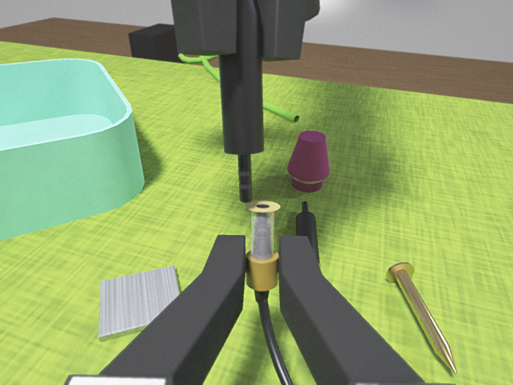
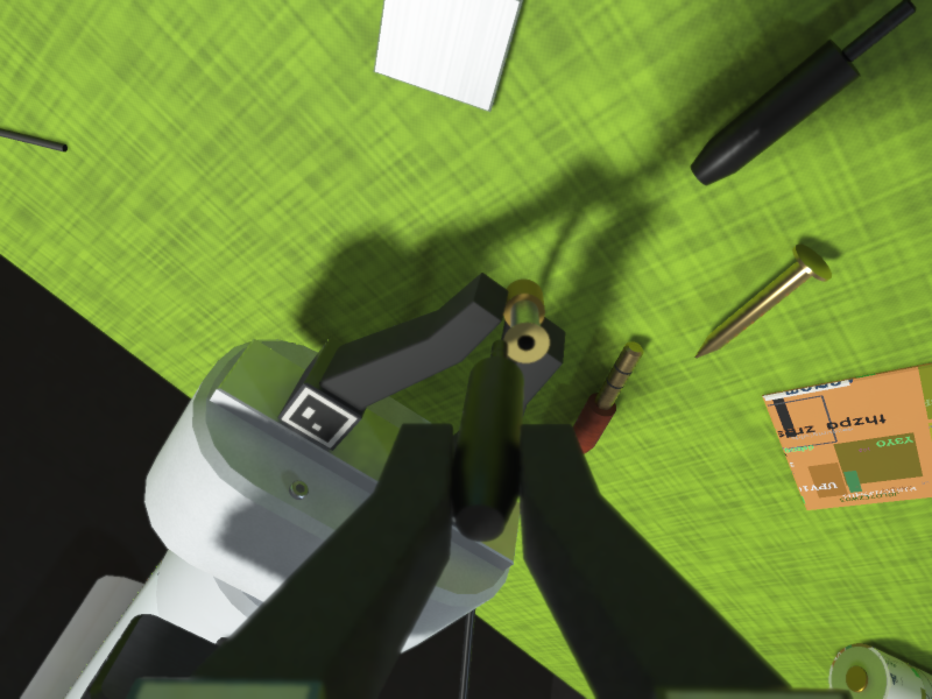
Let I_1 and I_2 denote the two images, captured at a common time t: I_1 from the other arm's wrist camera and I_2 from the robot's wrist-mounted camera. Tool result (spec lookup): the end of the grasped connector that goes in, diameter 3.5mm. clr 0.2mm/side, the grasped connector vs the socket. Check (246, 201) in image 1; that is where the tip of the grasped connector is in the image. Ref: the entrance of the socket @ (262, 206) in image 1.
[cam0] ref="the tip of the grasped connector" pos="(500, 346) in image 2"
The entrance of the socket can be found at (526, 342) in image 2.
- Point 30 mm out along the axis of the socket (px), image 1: (264, 95)
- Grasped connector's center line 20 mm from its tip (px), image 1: (243, 127)
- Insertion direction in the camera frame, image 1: [-0.01, 0.96, 0.29]
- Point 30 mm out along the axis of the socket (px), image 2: (531, 424)
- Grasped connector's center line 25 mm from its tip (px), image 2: (492, 413)
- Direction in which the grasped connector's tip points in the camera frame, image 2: [0.10, -0.47, 0.88]
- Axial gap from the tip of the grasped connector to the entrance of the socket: 2.3 mm
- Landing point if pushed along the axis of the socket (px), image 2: (500, 341)
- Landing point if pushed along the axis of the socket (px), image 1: (246, 209)
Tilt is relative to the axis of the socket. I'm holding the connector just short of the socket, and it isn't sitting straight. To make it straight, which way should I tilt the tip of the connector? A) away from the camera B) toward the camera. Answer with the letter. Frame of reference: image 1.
B
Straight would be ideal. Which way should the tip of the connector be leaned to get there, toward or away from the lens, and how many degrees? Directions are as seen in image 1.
Toward the lens, 2°
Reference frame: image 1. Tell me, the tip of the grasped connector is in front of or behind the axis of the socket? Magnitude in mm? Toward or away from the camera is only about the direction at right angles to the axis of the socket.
In front, 2.9 mm
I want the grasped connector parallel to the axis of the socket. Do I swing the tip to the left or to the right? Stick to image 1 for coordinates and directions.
Left
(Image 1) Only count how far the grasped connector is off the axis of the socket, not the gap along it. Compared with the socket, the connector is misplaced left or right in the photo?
Left
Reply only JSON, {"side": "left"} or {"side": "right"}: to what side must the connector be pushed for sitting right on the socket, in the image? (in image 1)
{"side": "right"}
